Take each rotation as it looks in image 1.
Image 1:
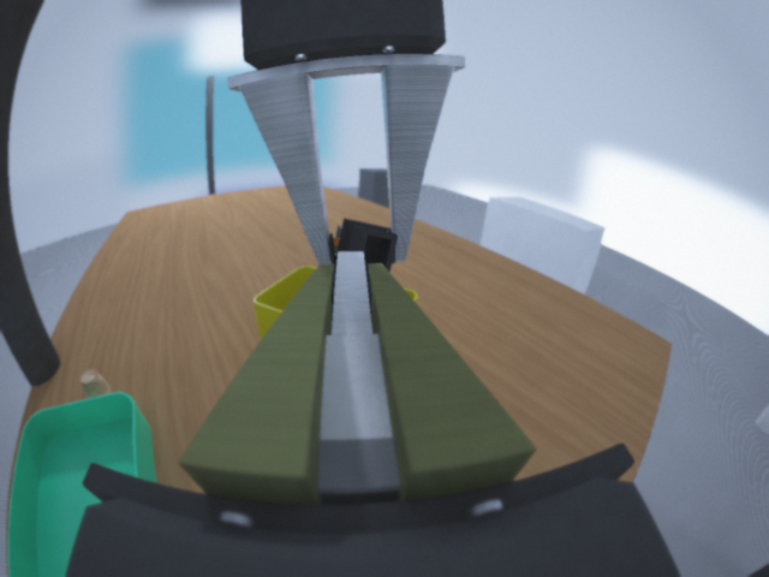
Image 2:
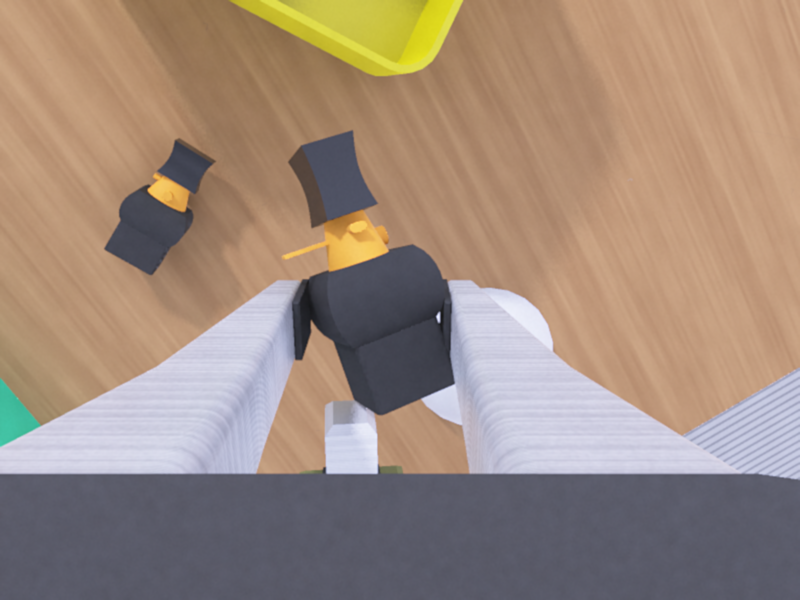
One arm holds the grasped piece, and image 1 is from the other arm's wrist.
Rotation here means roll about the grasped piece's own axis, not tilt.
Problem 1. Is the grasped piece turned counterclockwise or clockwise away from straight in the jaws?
Clockwise
